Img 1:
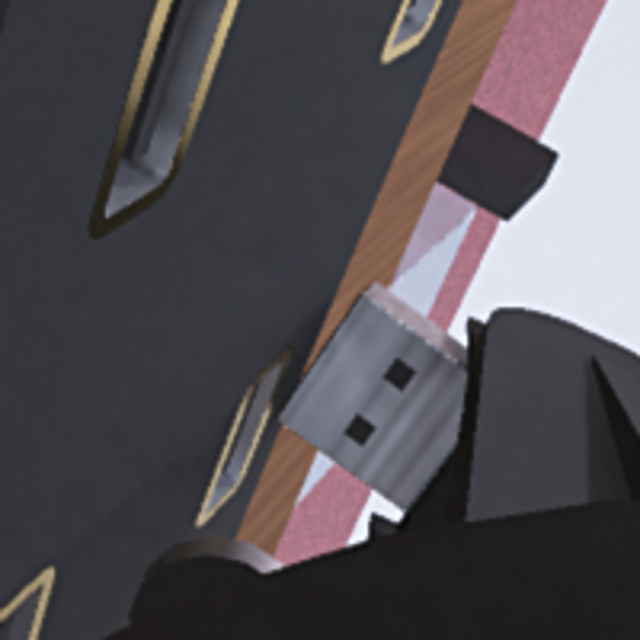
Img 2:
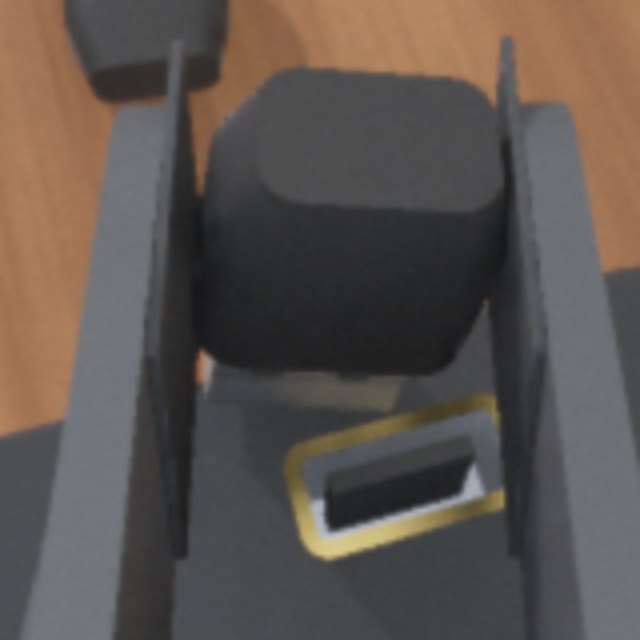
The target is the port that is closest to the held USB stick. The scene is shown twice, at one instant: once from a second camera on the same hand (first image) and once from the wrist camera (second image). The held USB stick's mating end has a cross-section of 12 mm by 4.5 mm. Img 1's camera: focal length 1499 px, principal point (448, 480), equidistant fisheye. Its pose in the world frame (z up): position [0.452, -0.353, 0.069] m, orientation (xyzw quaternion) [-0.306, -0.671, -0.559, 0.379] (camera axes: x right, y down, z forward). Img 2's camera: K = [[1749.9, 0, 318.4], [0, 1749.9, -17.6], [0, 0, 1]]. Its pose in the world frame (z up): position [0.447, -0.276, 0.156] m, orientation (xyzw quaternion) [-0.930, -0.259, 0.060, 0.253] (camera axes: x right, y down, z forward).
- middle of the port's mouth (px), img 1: (243, 437)
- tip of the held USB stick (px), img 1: (324, 349)
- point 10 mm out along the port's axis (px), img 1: (360, 510)
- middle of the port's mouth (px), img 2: (406, 473)
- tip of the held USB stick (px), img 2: (298, 375)
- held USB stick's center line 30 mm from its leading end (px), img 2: (377, 141)
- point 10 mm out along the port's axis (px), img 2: (417, 429)
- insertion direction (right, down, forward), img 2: [-0.02, 0.50, 0.86]
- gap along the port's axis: 1 mm
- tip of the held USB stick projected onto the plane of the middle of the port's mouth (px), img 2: (298, 380)
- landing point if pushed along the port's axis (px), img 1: (312, 342)
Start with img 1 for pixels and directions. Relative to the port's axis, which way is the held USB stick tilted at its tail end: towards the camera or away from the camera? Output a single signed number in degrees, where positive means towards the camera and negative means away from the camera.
-7
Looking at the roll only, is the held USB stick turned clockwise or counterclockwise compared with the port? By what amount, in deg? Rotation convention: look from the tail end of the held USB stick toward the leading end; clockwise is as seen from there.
clockwise, 16°
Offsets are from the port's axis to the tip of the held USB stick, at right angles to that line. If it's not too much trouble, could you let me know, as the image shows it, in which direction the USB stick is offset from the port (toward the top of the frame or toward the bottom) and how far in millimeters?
Toward the top of the frame, 9 mm
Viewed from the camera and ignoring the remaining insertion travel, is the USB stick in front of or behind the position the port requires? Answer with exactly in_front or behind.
behind
